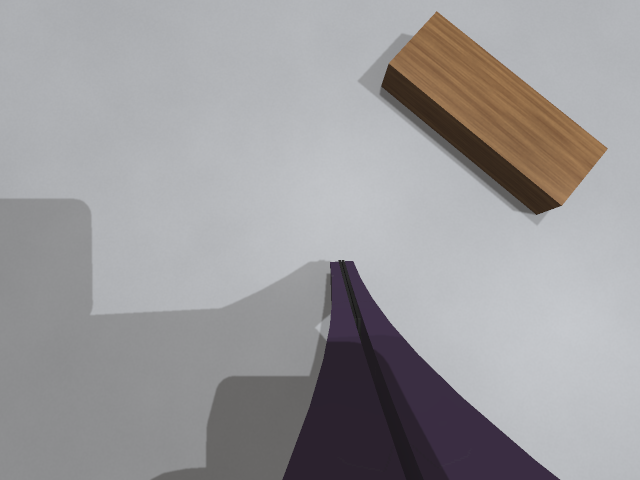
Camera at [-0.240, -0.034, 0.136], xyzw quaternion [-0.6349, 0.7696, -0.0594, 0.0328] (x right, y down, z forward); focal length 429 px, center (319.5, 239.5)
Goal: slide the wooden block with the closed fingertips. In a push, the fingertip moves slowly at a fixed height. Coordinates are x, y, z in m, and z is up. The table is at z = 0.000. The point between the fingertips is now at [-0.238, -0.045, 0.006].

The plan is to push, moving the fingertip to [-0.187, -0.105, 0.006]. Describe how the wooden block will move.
It slides, and turns clockwise by about 40° (seen from above).
